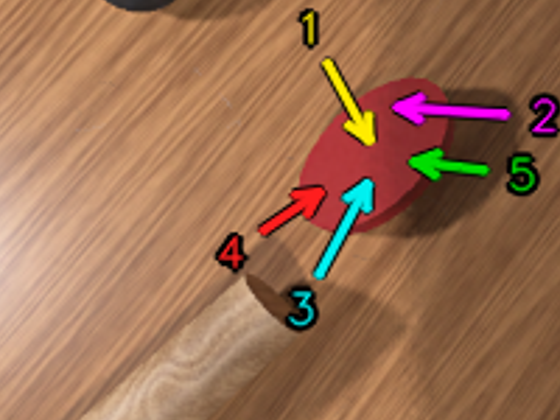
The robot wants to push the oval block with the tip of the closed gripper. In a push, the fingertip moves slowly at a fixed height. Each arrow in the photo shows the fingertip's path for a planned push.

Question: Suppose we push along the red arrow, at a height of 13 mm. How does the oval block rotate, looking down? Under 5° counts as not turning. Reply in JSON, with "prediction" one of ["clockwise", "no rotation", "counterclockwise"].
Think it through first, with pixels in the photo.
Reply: The push goes from (263, 230) to (319, 192).
In the photo, it goes mostly right.
The center of mass is at (379, 156).
The push's line passes through the center of mass.
Pushing right, through the center of mass, slides it with almost no turn.
Answer: {"prediction": "no rotation"}
